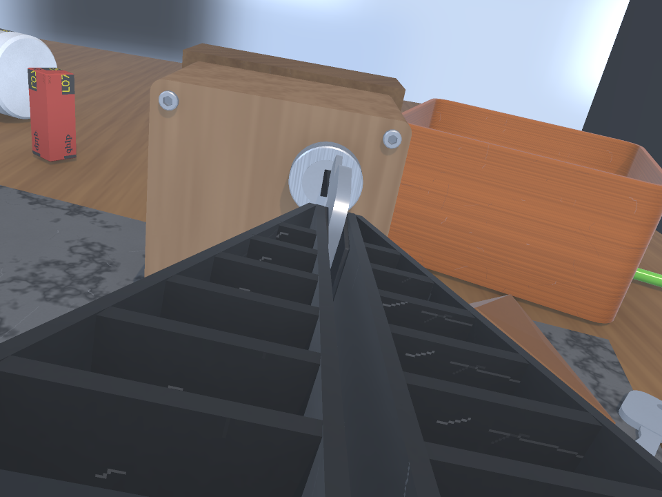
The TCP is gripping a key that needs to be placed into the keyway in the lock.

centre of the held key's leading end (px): (336, 165)
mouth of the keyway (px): (325, 183)
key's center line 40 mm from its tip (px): (329, 229)
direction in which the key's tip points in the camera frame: [0.05, -0.48, 0.87]
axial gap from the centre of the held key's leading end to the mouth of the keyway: 0.003 m
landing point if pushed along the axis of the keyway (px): (335, 162)

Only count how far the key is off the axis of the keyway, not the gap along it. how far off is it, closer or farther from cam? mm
closer, 6 mm

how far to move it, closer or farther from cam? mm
farther, 6 mm

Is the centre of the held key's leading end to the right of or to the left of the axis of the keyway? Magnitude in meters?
right, 0.003 m

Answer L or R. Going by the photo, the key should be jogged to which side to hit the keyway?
L

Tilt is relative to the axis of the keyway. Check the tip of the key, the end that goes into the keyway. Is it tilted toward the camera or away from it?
Toward the camera

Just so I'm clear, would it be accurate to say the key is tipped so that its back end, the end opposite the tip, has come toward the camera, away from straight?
No

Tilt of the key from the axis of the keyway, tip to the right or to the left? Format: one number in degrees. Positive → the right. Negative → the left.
3

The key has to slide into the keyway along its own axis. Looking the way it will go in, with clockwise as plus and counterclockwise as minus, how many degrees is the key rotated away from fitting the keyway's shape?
+5°
